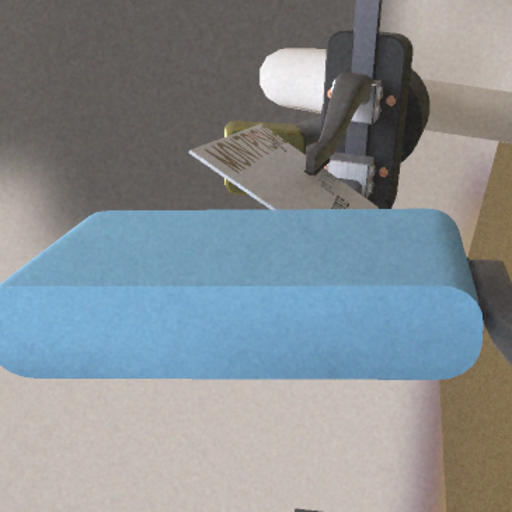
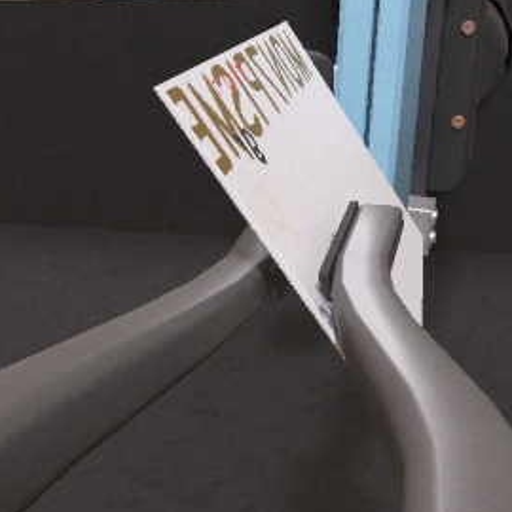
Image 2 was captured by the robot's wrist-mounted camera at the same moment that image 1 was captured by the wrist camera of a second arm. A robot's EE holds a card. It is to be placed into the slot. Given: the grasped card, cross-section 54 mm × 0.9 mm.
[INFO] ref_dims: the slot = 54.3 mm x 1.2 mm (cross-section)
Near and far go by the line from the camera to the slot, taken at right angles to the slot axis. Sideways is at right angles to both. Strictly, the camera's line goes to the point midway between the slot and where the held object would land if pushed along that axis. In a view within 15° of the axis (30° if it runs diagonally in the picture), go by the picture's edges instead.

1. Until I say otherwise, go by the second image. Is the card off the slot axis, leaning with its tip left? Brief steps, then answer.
Tip at (355, 134)
50 mm back along its center line: (330, 200)
If it were straight, that would be at (291, 195)
The difference has a component of 37.9 px right
At about 6.31 px/mm, that's 37.9 / 6.31 = 6.0 mm
Its back end leans asin(6.0 / 50) = 7° that way, so its tip points left
So: Yes
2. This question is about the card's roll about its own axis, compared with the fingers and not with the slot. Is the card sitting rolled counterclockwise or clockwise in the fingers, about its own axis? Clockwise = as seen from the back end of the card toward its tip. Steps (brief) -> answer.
Across its tip, its midline runs from (288, 28) to (418, 232)
Square in the fingers, that would run from (350, 11) to (360, 247)
So it's rolled about 30° counterclockwise
So: Counterclockwise
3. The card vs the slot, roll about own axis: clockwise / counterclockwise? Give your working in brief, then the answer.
Across its tip, its midline runs from (288, 28) to (418, 232)
Matched to the slot, that would run from (364, 11) to (347, 247)
So it's rolled about 36° counterclockwise
So: Counterclockwise
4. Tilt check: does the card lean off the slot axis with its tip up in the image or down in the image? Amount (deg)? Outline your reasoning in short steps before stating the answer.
Tip at (355, 134)
50 mm back along its center line: (330, 200)
If it were straight, that would be at (291, 195)
The difference has a component of 4.6 px down in the image
At about 6.17 px/mm, that's 4.6 / 6.17 = 0.7 mm
Its back end leans asin(0.7 / 50) = 1° that way, so its tip points up in the image
So: 1° up
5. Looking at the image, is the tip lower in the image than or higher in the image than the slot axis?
Lower
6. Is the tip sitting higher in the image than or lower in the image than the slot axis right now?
Lower
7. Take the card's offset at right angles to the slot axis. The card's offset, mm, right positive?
2.3 mm
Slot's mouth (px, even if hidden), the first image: (257, 247)
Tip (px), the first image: (282, 215)
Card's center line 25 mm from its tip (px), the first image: (296, 197)
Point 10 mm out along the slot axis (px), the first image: (265, 230)
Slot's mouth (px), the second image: (368, 109)
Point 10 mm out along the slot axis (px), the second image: (360, 116)
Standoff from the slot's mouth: 26.8 mm
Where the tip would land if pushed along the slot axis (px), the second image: (377, 113)
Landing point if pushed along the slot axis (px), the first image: (261, 258)
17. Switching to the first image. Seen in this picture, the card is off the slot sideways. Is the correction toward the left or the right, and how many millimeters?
Toward the left, 1.8 mm
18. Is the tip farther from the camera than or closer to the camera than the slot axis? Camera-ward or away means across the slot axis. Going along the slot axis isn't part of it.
Farther
